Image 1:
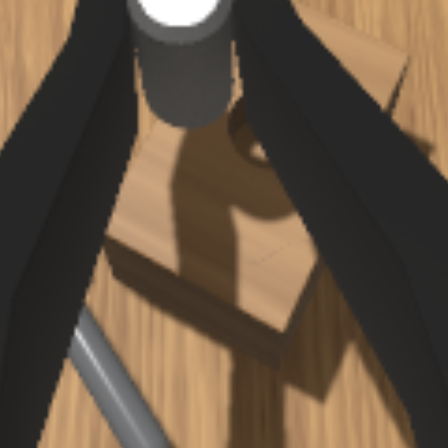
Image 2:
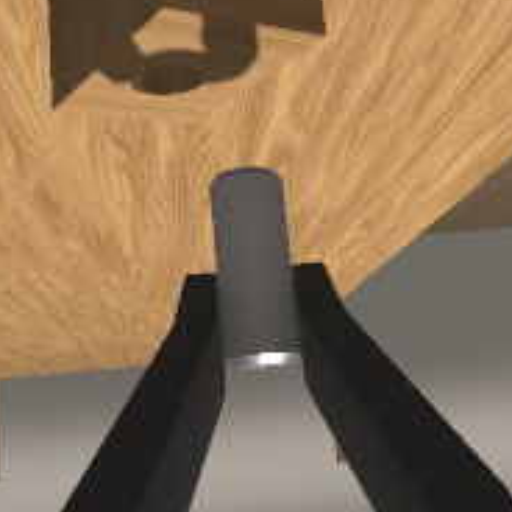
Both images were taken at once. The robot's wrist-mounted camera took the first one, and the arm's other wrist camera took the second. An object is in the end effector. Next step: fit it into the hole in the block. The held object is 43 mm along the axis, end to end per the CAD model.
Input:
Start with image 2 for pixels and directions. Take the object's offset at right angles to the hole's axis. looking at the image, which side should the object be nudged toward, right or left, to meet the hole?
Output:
left
